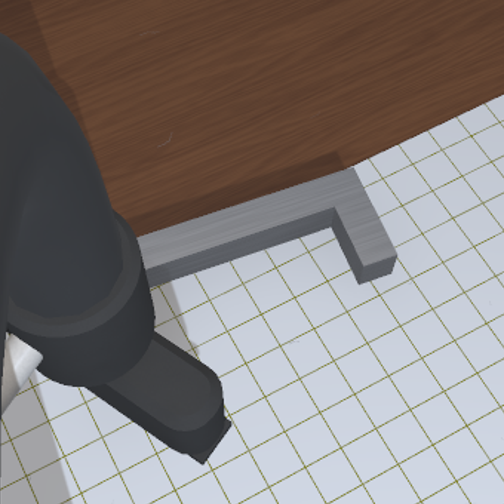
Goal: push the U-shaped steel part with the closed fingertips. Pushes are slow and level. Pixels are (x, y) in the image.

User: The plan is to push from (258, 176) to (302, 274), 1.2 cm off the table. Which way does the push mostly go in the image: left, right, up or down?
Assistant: down

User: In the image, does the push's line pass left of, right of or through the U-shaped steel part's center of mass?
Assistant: Right of it

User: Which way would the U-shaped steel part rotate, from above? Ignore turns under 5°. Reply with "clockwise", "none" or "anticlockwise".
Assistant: clockwise
